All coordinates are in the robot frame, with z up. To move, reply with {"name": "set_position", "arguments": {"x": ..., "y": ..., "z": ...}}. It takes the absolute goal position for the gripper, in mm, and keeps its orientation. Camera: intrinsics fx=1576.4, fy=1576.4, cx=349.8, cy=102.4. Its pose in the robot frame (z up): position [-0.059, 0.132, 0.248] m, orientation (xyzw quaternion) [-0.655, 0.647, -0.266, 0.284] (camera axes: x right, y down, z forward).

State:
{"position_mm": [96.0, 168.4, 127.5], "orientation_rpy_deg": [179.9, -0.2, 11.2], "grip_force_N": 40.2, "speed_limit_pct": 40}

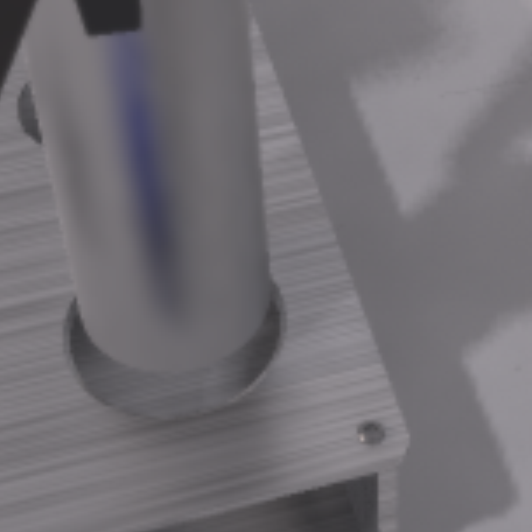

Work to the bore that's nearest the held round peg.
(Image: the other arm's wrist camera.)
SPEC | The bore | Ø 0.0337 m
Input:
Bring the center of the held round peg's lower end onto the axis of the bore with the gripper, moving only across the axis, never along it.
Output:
{"name": "set_position", "arguments": {"x": 96.5, "y": 169.4, "z": 127.5}}
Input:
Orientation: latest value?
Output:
[179.9, -0.2, 11.2]
